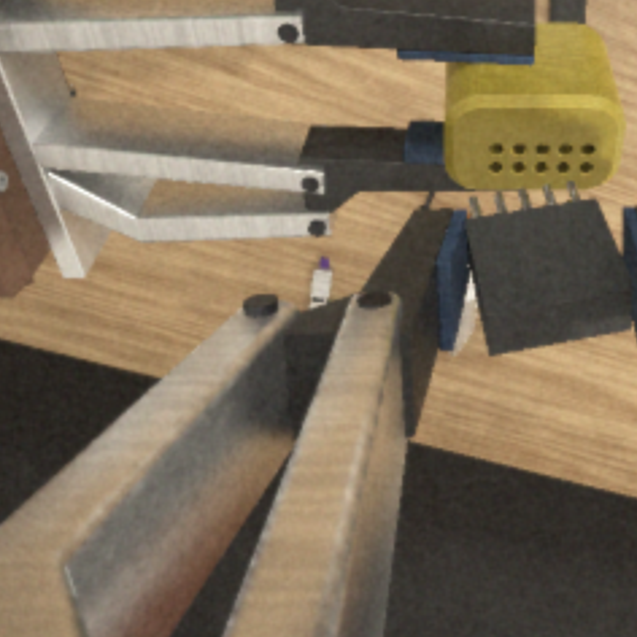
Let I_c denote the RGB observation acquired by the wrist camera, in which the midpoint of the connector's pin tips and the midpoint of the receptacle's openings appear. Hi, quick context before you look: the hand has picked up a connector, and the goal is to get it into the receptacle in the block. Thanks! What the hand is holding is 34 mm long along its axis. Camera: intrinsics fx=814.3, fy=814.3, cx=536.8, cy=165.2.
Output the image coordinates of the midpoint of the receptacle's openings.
(541, 159)
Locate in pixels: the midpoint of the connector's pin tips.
(522, 201)
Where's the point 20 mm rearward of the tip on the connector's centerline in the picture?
(544, 268)
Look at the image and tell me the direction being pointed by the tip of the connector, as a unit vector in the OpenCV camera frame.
[-0.22, -0.60, 0.77]
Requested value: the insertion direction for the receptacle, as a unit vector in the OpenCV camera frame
[-0.07, -0.61, 0.79]
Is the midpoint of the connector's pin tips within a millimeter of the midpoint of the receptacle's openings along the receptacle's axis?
no
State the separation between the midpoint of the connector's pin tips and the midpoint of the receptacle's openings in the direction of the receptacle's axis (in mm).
15
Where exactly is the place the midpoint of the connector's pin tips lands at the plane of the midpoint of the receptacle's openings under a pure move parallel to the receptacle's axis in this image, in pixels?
(518, 155)
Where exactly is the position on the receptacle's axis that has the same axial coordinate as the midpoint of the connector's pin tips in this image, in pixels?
(547, 204)
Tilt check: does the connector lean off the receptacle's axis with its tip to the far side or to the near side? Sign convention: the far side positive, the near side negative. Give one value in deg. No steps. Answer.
-1
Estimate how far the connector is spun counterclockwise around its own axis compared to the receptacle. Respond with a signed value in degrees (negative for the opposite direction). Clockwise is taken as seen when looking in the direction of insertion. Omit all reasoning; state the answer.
4
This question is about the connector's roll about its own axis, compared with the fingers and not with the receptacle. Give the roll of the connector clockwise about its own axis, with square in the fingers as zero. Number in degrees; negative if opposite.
0
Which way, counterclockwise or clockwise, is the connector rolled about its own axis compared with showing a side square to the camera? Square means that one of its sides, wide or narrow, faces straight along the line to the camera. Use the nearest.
clockwise
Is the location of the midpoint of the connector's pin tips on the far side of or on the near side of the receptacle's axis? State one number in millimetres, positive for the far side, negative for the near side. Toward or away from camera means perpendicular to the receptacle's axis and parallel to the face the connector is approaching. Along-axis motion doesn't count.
-2
